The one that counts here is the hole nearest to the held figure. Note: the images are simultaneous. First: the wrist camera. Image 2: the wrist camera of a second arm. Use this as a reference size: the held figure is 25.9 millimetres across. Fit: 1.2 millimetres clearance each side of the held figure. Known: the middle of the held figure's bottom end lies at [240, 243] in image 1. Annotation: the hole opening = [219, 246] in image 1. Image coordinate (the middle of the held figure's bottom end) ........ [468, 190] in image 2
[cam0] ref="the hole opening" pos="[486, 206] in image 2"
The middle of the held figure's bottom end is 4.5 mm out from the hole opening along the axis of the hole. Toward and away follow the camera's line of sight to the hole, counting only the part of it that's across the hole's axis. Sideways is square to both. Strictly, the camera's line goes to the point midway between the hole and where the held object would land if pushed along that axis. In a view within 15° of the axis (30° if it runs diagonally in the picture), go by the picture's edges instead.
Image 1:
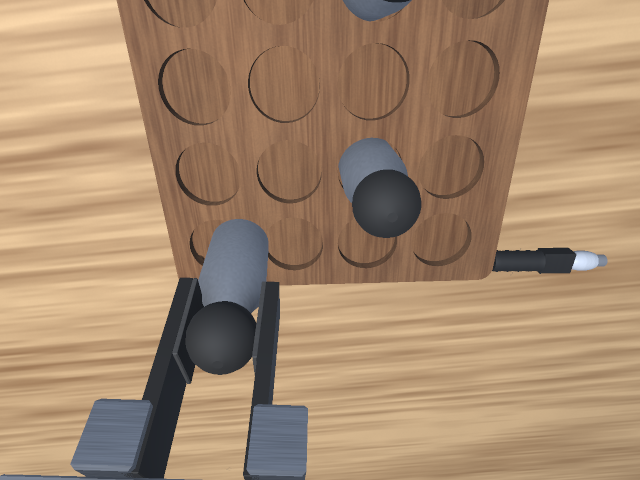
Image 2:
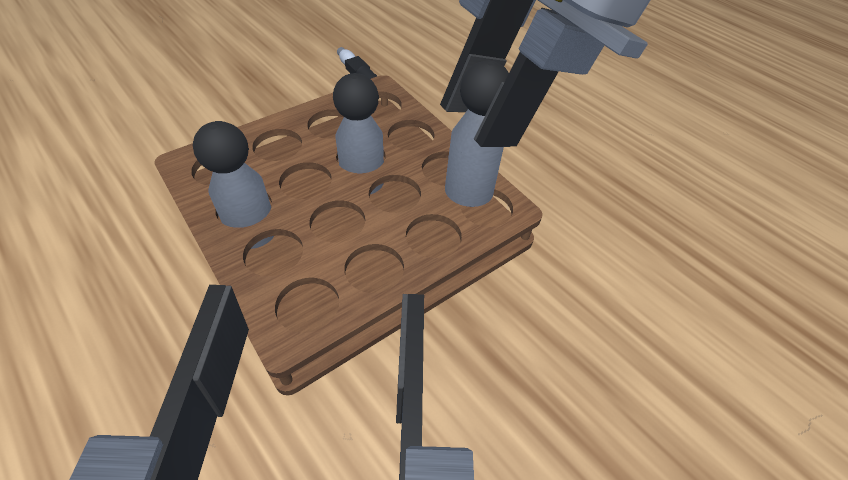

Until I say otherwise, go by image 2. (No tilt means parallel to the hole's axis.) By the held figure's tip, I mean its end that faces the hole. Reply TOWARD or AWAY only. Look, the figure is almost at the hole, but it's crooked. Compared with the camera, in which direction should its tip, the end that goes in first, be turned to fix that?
AWAY
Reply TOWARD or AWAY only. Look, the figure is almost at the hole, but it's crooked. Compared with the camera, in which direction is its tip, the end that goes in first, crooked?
TOWARD
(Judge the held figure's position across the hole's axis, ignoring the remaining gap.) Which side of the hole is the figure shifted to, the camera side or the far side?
The far side, 4.6 mm.
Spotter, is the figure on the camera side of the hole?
No
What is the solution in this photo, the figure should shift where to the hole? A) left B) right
B
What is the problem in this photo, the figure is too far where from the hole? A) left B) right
A
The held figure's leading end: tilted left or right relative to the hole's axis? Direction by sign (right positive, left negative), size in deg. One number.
0
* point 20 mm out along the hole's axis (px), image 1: [209, 268]
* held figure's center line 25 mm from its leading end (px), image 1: [234, 275]
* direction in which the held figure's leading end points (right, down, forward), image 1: [-0.07, -0.51, 0.86]
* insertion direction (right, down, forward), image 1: [-0.01, -0.45, 0.89]
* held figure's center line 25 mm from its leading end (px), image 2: [475, 152]
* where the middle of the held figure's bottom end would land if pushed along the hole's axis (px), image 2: [468, 196]
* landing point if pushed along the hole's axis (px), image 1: [242, 239]
